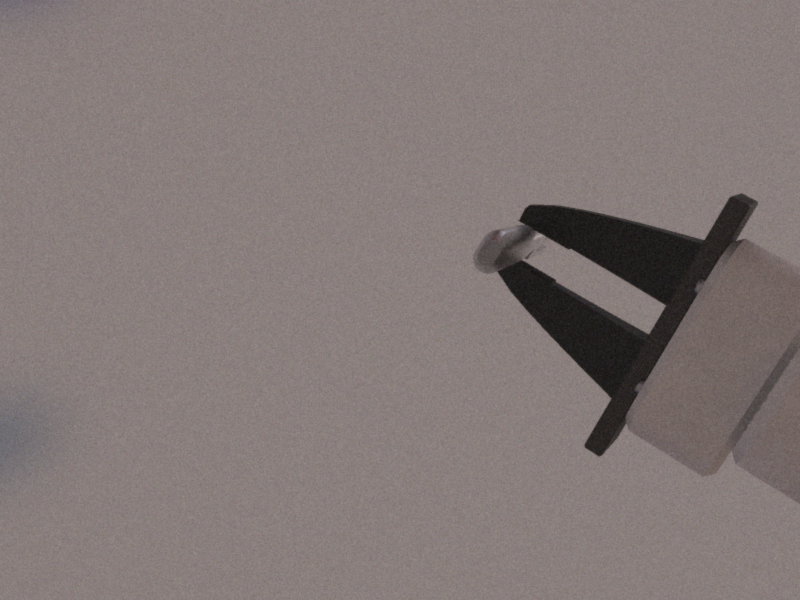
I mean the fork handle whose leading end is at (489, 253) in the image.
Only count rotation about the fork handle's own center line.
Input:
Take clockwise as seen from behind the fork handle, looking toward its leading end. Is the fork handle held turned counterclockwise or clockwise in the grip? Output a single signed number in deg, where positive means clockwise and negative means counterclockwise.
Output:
-6
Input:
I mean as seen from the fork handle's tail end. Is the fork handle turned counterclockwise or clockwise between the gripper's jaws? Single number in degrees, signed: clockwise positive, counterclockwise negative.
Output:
-6
